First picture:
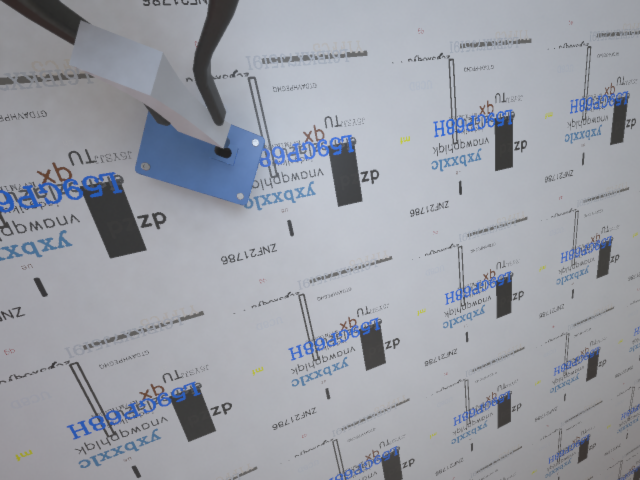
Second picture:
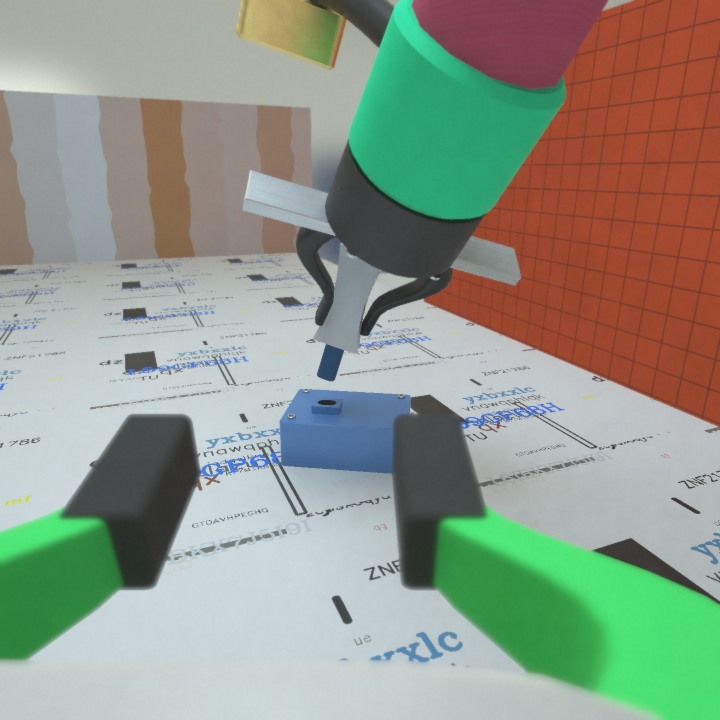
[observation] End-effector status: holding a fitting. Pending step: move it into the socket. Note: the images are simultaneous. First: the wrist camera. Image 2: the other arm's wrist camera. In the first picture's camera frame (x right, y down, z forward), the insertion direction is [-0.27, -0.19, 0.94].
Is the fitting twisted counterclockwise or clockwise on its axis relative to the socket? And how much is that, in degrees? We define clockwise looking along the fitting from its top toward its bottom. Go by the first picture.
Clockwise, 3°
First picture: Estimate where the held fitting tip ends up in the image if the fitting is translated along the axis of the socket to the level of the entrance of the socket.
(224, 146)
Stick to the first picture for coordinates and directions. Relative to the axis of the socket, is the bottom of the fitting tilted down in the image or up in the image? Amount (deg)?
Down, 6°
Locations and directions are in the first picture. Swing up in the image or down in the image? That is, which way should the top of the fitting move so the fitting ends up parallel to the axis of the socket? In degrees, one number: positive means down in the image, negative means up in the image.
+6
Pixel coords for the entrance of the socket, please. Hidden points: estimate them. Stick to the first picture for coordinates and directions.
(223, 151)
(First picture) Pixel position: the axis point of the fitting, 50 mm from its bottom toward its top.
(162, 94)
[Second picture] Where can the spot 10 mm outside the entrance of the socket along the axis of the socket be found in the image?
(326, 384)
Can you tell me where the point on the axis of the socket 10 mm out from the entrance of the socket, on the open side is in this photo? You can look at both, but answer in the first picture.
(221, 148)
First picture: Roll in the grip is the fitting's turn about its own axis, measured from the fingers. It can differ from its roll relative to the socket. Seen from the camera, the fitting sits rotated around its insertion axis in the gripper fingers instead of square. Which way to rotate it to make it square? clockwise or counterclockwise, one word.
counterclockwise
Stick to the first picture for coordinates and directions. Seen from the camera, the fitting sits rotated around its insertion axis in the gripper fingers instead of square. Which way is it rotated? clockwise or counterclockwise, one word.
clockwise
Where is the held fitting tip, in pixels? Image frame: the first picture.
(221, 141)
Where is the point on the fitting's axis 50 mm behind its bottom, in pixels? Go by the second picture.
(353, 286)
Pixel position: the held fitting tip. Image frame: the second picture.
(325, 377)
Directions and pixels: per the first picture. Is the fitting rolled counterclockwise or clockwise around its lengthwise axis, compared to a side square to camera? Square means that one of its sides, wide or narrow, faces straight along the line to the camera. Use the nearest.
Counterclockwise
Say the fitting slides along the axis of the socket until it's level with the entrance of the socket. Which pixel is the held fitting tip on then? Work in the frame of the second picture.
(326, 404)
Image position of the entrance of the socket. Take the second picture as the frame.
(327, 402)
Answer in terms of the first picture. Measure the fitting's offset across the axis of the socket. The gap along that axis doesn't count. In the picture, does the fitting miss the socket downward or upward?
It misses upward in the picture.
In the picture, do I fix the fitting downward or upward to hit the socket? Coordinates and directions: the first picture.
Fix it downward in the picture.
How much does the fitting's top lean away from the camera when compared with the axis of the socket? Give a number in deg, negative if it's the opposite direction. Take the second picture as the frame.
-4
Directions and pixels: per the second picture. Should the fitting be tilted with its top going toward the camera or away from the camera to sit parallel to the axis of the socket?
Away
